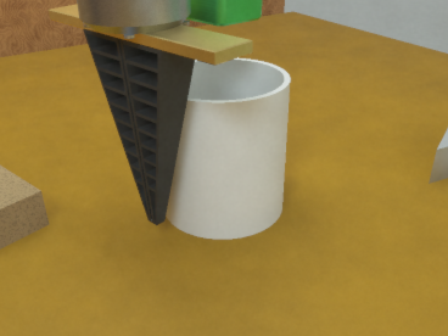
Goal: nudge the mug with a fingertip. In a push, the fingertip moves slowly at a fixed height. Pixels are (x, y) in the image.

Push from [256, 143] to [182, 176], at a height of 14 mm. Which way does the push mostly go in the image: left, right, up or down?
left

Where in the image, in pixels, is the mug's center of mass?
[218, 151]

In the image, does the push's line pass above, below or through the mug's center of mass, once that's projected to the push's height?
Above it

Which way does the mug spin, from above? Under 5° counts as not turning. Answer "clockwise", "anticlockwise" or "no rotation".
anticlockwise
